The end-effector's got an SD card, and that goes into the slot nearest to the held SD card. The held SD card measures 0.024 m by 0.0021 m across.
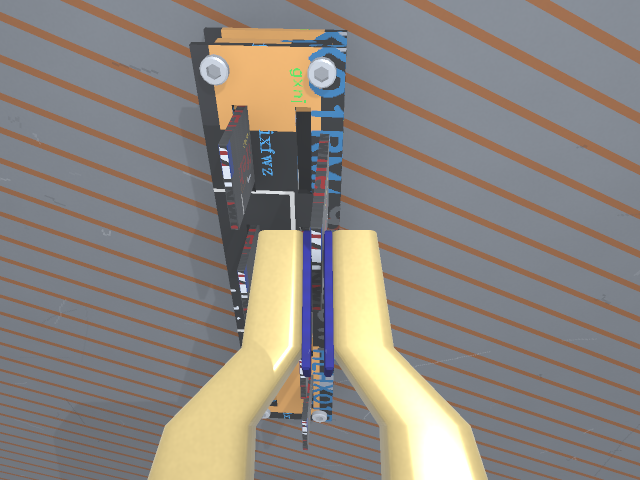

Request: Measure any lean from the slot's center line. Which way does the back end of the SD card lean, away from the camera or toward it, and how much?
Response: Away from the camera, 4 degrees.
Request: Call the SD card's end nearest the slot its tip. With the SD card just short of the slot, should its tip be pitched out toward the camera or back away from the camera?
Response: Back away from the camera
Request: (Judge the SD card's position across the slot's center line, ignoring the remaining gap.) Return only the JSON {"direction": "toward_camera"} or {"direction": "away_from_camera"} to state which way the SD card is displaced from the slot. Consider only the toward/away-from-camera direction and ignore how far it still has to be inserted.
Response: {"direction": "toward_camera"}
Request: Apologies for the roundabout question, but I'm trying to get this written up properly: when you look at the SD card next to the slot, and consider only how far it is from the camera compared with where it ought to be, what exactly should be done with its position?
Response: Move it farther from the camera
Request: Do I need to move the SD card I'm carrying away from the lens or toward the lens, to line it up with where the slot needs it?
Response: I need to move it away from the lens.
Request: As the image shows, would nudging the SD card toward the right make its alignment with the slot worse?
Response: Yes
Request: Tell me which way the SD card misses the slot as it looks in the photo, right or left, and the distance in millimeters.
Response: Right, 6 millimeters
